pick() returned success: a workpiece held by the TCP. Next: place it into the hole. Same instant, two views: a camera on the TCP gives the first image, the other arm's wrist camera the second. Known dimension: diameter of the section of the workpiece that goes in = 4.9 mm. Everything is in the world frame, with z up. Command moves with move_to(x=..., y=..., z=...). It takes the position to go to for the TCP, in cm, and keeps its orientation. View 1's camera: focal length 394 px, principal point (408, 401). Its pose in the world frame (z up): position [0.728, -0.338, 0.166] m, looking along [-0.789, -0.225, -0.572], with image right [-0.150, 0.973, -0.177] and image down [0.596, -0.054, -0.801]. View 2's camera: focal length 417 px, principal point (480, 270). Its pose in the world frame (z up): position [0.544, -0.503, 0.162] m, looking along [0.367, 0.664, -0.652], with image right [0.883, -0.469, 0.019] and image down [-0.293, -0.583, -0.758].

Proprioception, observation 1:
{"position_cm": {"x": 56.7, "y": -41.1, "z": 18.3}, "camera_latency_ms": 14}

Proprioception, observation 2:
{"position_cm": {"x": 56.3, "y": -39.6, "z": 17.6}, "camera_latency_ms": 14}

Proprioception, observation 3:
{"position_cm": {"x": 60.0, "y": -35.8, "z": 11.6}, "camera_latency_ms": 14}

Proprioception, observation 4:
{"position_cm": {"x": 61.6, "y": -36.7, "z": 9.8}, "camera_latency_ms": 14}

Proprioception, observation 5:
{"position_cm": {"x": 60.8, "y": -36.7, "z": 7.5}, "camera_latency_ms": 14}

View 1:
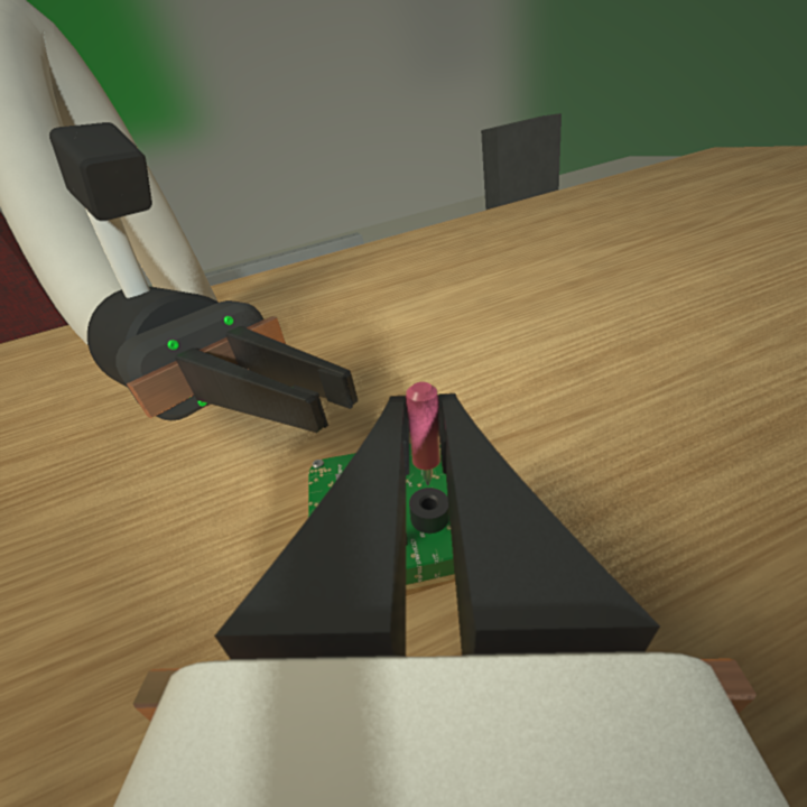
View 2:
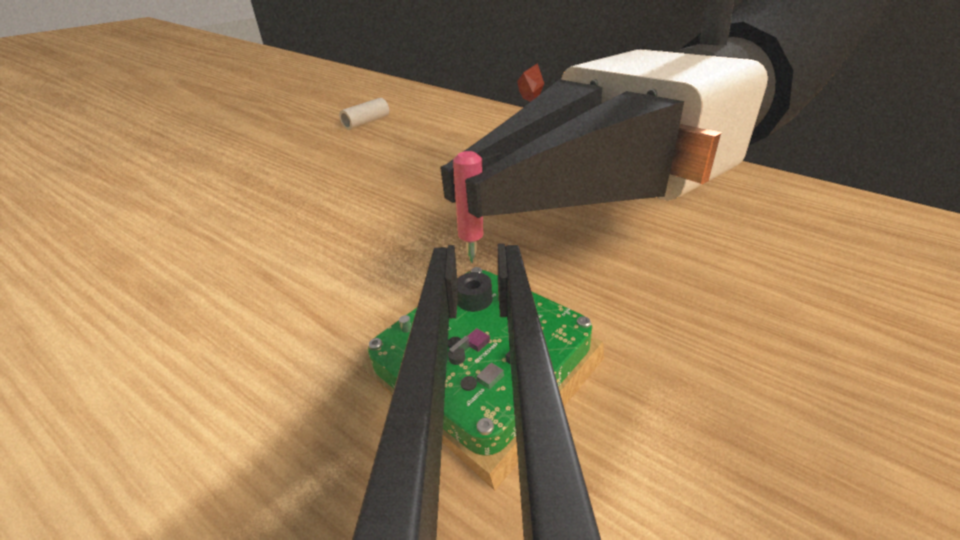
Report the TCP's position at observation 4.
{"x": 61.6, "y": -36.7, "z": 9.8}
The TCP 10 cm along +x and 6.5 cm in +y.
move_to(x=70.8, y=-30.2, z=7.5)
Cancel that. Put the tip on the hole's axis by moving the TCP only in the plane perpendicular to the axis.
move_to(x=60.7, y=-36.7, z=7.5)
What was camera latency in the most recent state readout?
14 ms
